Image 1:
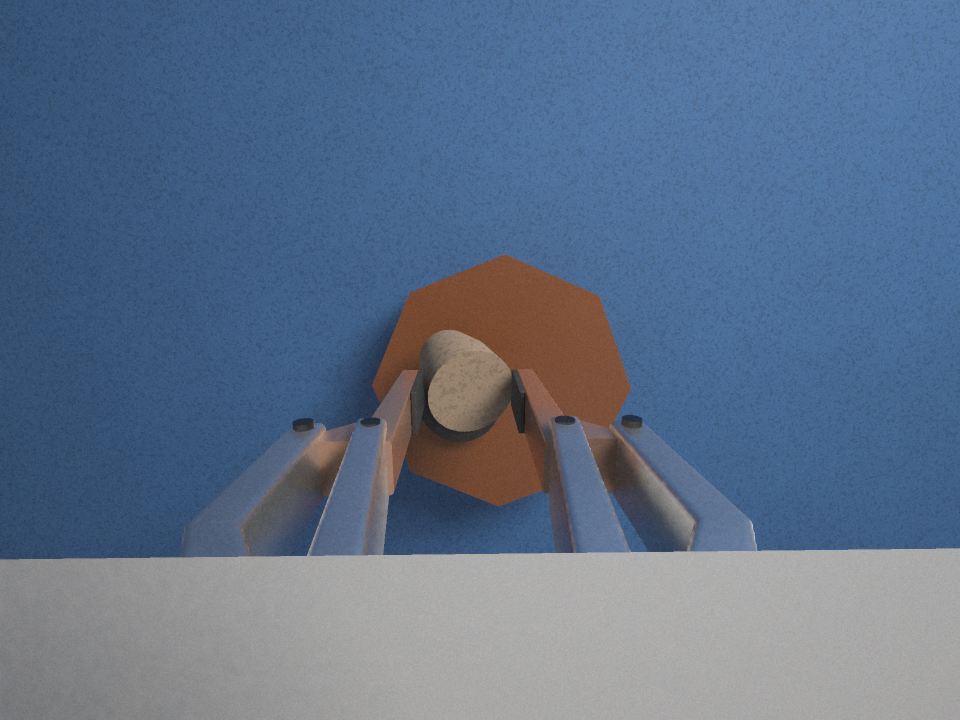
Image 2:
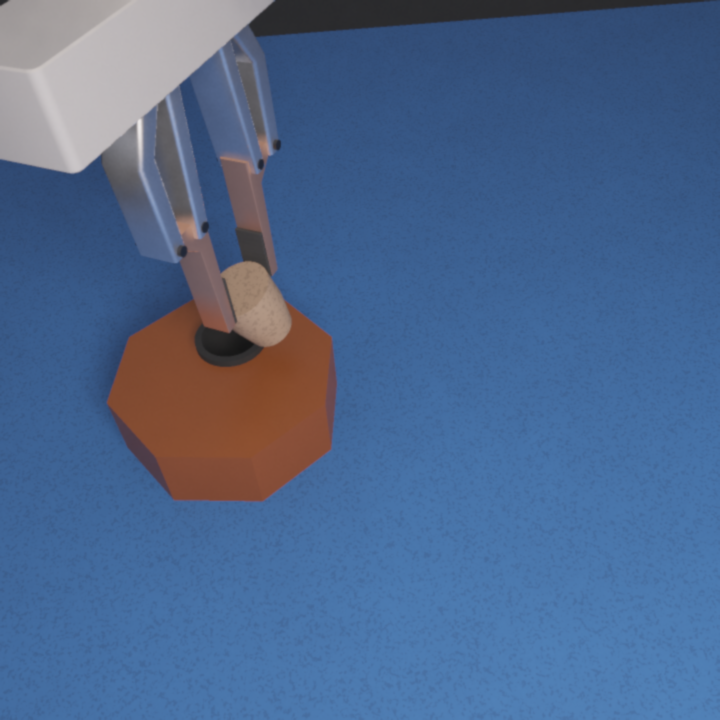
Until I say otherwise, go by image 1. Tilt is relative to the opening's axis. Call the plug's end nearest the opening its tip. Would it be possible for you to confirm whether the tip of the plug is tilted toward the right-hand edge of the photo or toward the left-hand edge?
It is tilted toward the left-hand edge.

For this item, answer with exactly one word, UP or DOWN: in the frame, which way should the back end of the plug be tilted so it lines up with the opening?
UP

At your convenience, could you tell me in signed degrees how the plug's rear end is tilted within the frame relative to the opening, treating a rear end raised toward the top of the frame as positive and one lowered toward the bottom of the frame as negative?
-11.9°

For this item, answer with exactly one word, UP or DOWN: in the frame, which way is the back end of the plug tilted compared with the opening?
DOWN

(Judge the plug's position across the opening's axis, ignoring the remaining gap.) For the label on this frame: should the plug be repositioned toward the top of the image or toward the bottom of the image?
Bottom

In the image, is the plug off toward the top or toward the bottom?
Top

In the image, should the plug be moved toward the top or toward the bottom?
Bottom

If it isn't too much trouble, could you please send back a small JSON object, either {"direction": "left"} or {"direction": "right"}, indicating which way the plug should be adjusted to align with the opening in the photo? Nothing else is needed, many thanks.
{"direction": "right"}

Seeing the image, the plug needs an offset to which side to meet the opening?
The right
